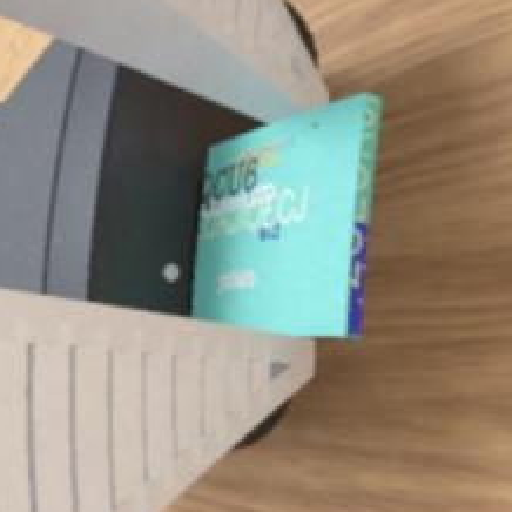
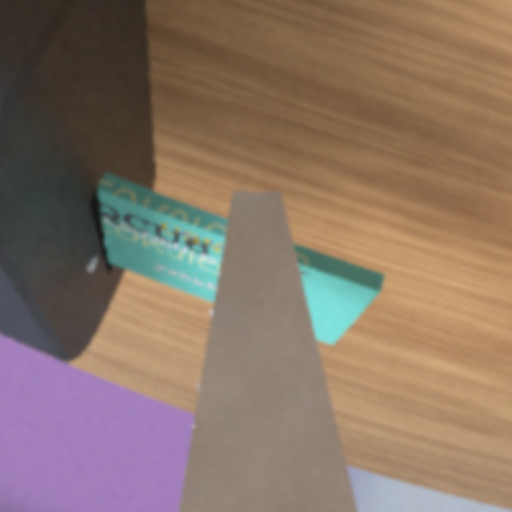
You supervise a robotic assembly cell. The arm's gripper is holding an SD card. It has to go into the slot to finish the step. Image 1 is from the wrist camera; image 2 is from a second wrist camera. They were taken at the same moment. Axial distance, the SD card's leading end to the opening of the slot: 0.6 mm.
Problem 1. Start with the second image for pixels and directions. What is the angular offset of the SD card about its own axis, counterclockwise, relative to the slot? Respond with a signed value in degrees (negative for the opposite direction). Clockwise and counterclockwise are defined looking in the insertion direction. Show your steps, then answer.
Across its leading end, its midline runs from (102, 229) to (109, 214)
Matched to the slot, that would run from (102, 229) to (109, 214)
So it's rolled about 0°
Final answer: 0
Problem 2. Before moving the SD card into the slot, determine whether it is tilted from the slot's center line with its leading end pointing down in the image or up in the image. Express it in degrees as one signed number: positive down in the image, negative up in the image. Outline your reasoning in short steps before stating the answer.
Leading end at (105, 221)
30 mm back along its center line: (341, 308)
If it were straight, that would be at (343, 306)
The difference has a component of 2.9 px down in the image
At about 8.42 px/mm, that's 2.9 / 8.42 = 0.3 mm
Its rear end leans asin(0.3 / 30) = 1° that way, so its leading end points up in the image
Final answer: -1
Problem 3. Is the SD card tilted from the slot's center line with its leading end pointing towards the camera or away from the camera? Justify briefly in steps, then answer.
If it were straight, the SD card would be seen about 77° from end-on
It's seen about 79° from end-on
Its rear end leans 79 - 77 = 2° away from the camera, so its leading end points towards the camera
Final answer: towards
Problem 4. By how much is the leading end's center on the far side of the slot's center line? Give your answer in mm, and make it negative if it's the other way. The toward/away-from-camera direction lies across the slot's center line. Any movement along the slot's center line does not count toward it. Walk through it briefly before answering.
The second image: leading end at (105, 221), slot at (105, 232)
The first image: leading end at (204, 240), slot at (201, 276)
Let g be the gap along the axis, d the offset away from the second image's camera, and s the offset downward in the second image
s ≈ -1.2 mm
In the second image it looks -0.4 mm out along the axis: 0.97 g + 0.23 d = -0.4
In the first image it looks -4.4 mm across the axis (down is positive): 1.0 d + 0.06 s = -4.4
Solving: g = 0.6 mm, d = -4.3 mm
Final answer: -4.3
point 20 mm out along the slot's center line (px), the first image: (287, 258)
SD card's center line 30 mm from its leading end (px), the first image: (349, 213)
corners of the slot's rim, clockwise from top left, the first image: (200, 179), (219, 183), (207, 374), (187, 374)
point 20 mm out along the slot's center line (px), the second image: (255, 287)
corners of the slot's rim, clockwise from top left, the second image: (101, 179), (117, 256), (109, 274), (90, 201)
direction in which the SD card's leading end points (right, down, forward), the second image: [-0.94, -0.33, 0.09]
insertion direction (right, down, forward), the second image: [-0.94, -0.31, 0.13]
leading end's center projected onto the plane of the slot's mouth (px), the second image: (101, 220)
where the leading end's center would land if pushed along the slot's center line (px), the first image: (202, 241)
